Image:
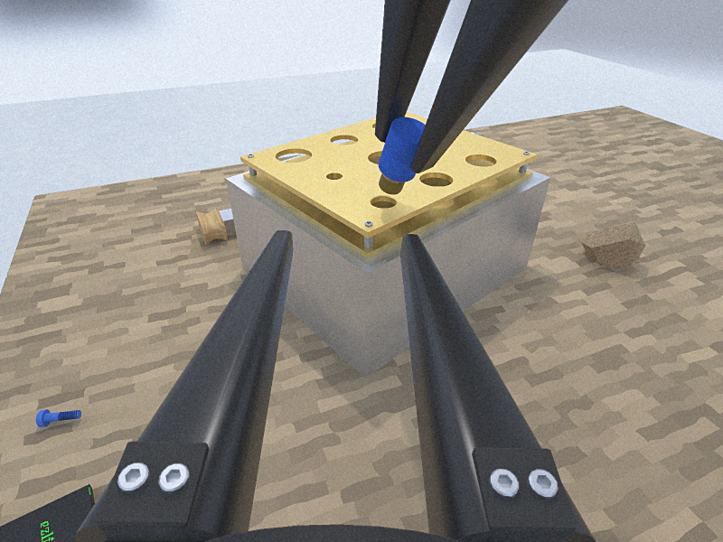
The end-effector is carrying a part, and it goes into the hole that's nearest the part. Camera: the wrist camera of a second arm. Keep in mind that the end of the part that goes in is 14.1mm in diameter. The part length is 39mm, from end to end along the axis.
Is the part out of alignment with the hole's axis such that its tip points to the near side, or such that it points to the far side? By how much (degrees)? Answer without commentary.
15 deg to the far side
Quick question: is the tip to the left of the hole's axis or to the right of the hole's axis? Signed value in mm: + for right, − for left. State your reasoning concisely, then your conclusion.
Tip at x=390, y=186, hole at x=383, y=201
Gap along the axis ≈ 10.3 mm
Pushed straight in, it lands at x=389, y=202
Its miss has a component of 5.9 px right
Scale that way ≈ 1.7 px/mm
Offset = 5.9 / 1.7 = 3.5 mm
Answer: +3.5
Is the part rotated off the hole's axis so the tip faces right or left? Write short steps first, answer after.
Tip at x=390, y=186
30 mm back along its center line: x=406, y=144
If it were straight, that would be at x=392, y=135
The difference has a component of 14.1 px right
At about 1.89 px/mm, that's 14.1 / 1.89 = 7.5 mm
Its back end leans asin(7.5 / 30) = 14° that way, so its tip points left
Answer: Left
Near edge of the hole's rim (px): x=383, y=207
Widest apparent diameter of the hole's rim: 26 px
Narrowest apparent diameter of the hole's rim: 12 px
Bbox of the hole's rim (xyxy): [370, 195, 396, 207]
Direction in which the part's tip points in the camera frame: [-0.23, 0.59, 0.77]
